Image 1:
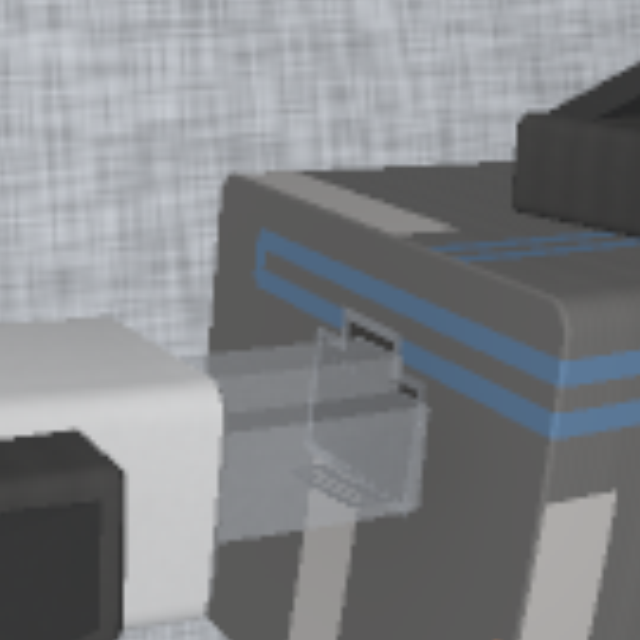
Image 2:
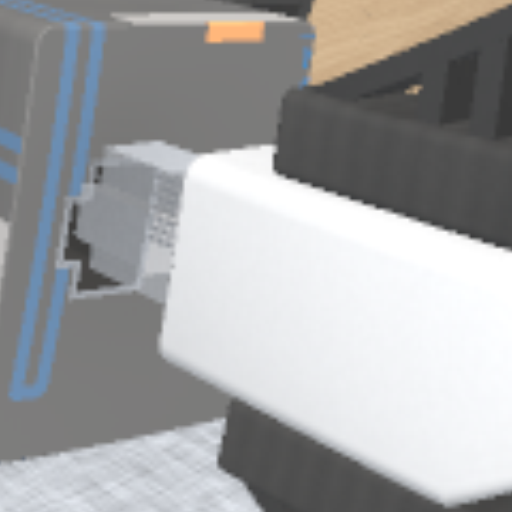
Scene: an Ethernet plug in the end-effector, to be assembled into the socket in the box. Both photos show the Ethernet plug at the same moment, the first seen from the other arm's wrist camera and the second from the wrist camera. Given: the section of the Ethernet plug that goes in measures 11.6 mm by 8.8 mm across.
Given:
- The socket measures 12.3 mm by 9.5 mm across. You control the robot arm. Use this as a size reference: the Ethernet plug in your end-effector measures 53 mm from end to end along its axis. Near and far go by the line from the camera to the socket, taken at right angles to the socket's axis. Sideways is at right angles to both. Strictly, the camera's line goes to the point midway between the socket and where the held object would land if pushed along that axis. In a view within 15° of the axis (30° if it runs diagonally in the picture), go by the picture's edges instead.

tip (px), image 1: (376, 430)
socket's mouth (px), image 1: (361, 418)
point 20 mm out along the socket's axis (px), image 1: (68, 445)
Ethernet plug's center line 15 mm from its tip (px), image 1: (158, 459)
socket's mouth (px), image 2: (117, 227)
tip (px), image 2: (123, 203)
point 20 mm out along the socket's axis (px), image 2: (258, 296)
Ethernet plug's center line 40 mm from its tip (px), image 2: (455, 340)
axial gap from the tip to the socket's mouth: 0.3 mm
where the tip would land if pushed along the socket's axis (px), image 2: (121, 202)
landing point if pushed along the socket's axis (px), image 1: (380, 429)
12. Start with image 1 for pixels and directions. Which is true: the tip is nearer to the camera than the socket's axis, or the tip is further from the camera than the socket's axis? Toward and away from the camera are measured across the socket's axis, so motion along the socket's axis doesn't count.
nearer
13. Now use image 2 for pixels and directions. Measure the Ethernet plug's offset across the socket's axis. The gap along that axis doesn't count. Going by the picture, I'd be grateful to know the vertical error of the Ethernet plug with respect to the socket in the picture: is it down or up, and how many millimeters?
Up, 2.2 mm
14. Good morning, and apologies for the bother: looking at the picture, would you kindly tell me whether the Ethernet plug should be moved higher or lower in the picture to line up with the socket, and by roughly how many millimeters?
Lower, by 2.2 mm
